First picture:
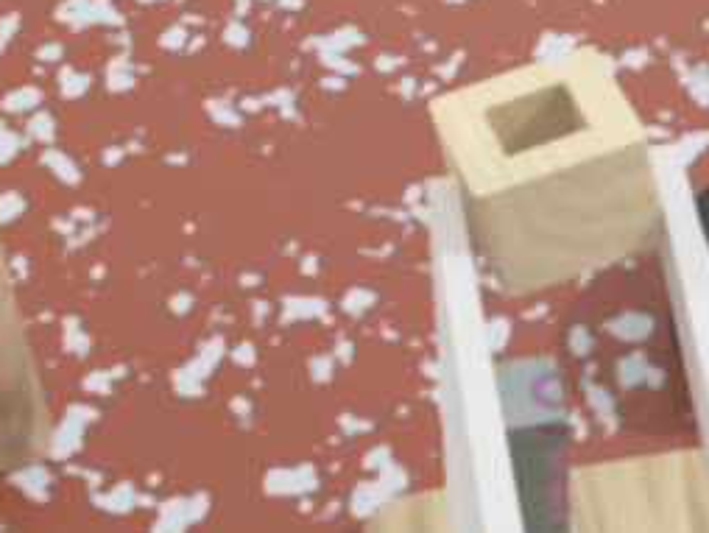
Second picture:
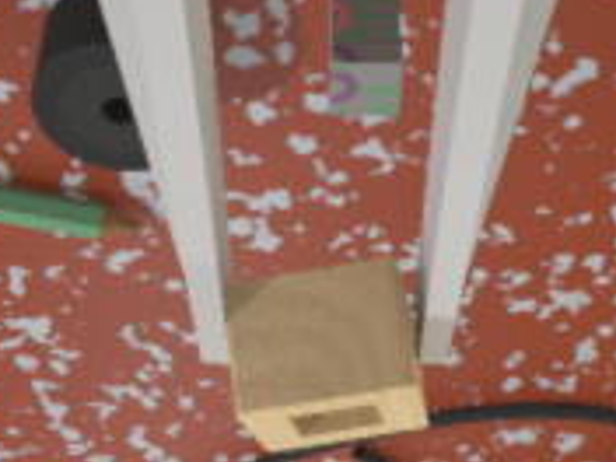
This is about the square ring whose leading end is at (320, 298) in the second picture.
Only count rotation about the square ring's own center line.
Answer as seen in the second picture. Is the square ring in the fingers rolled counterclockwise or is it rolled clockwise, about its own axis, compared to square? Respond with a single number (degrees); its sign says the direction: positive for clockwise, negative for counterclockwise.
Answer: -9
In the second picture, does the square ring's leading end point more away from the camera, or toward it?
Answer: away
